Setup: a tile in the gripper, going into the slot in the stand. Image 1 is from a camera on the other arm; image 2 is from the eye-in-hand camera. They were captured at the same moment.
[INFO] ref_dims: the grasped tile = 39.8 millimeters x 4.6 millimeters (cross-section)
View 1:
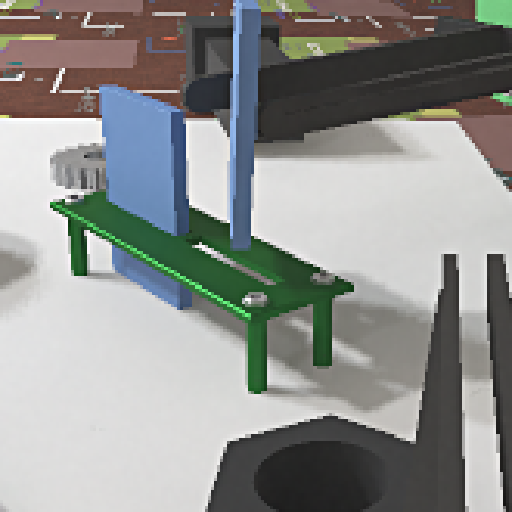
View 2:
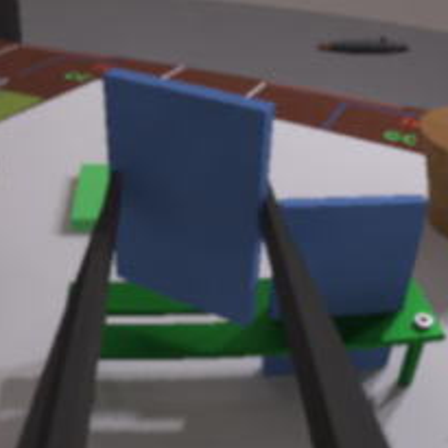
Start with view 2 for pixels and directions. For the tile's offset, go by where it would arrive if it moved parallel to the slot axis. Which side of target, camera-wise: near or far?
Near.
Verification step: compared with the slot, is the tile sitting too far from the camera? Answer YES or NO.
NO
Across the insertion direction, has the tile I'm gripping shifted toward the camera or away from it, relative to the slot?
It has shifted toward the camera.
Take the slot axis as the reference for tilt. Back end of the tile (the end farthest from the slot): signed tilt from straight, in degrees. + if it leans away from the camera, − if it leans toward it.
-4°
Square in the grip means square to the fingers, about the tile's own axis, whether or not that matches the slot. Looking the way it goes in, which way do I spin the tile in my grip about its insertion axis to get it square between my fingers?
Counterclockwise
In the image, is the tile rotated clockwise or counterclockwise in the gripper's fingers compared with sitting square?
clockwise
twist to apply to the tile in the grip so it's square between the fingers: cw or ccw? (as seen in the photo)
ccw
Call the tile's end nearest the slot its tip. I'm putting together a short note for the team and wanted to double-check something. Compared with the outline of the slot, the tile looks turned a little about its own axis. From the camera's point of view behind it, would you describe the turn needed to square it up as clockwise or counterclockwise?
Counterclockwise
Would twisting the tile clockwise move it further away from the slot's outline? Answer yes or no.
Yes
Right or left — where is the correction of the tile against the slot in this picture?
Left
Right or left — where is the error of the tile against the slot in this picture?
Right
